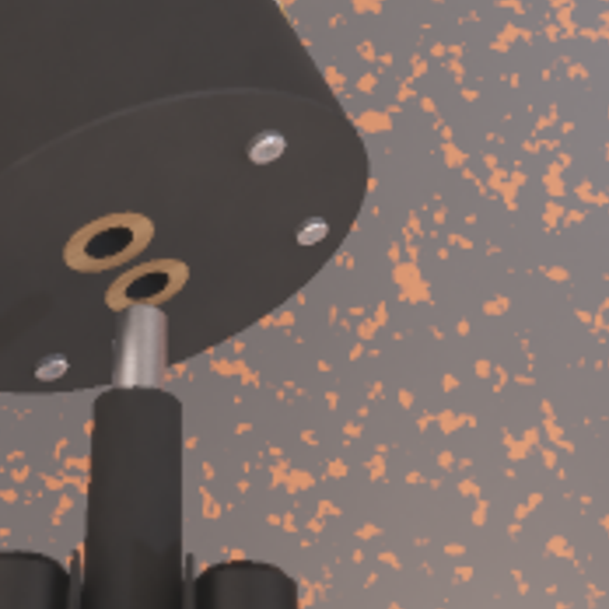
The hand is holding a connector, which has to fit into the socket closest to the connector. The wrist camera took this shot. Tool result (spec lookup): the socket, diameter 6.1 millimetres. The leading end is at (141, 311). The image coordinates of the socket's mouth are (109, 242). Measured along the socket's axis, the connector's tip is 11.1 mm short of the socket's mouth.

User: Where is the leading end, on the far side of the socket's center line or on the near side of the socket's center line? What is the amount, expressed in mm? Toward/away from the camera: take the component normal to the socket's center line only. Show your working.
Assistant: Leading end at (141, 311), socket at (109, 242)
Gap along the axis ≈ 11.1 mm
Pushed straight in, it lands at (109, 230)
Its miss has a component of 11.2 px to the near side
Scale that way ≈ 4.59 px/mm
Offset = 11.2 / 4.59 = 2.4 mm
Answer: near side, 2.4 mm

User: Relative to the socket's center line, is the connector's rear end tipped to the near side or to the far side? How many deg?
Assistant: near side, 5°

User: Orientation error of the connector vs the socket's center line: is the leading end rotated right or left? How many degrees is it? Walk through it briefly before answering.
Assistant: Leading end at (141, 311)
20 mm back along its center line: (134, 495)
If it were straight, that would be at (209, 485)
The difference has a component of 73.3 px left
At about 10.38 px/mm, that's 73.3 / 10.38 = 7.1 mm
Its rear end leans asin(7.1 / 20) = 21° that way, so its leading end points right
Answer: right, 21°
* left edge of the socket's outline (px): (84, 252)
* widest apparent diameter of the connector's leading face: 35 px
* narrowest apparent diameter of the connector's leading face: 18 px
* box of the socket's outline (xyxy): [84, 226, 133, 258]
